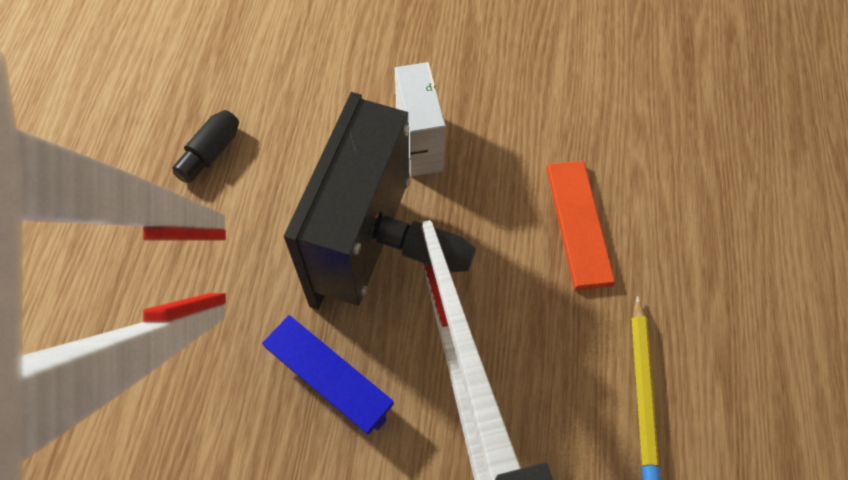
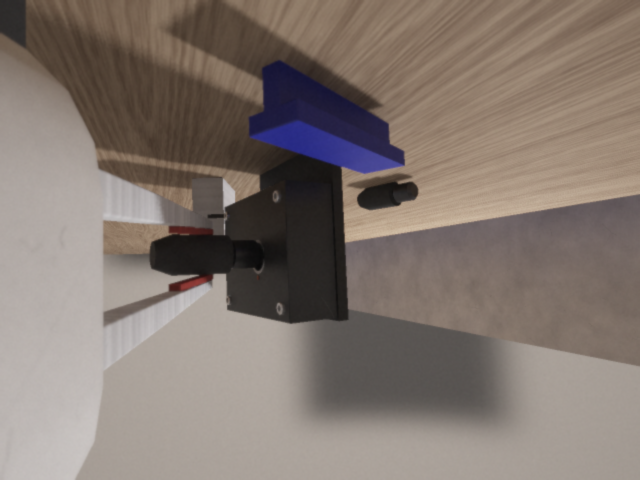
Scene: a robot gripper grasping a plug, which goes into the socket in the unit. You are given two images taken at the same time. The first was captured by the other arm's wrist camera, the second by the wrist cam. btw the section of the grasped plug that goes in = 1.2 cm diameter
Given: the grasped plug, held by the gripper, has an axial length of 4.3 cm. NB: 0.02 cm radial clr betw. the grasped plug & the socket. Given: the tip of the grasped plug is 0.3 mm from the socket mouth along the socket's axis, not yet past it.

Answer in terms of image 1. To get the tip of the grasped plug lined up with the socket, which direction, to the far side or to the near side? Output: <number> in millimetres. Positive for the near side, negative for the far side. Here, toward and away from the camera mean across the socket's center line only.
1.0
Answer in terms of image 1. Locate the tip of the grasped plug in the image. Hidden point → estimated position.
(377, 227)
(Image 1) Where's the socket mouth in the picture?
(377, 225)
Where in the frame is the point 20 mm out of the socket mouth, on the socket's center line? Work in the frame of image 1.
(421, 239)
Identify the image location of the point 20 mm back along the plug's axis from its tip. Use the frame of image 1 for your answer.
(421, 242)
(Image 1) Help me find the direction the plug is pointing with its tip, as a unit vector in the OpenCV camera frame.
[-0.94, -0.32, 0.14]
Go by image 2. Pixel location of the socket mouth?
(257, 256)
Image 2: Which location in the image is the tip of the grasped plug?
(257, 254)
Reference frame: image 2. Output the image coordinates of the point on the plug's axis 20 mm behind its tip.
(212, 254)
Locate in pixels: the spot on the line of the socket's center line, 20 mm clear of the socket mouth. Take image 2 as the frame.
(212, 258)
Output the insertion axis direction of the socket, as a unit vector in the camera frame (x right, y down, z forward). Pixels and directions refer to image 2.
[0.84, 0.00, 0.54]
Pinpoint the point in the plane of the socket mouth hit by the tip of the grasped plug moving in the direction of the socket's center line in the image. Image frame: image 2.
(258, 254)
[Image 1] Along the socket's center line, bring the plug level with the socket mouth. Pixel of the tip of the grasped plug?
(377, 227)
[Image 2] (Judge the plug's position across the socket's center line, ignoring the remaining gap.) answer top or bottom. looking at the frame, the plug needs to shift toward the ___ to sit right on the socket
bottom
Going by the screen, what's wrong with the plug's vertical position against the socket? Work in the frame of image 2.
It's high
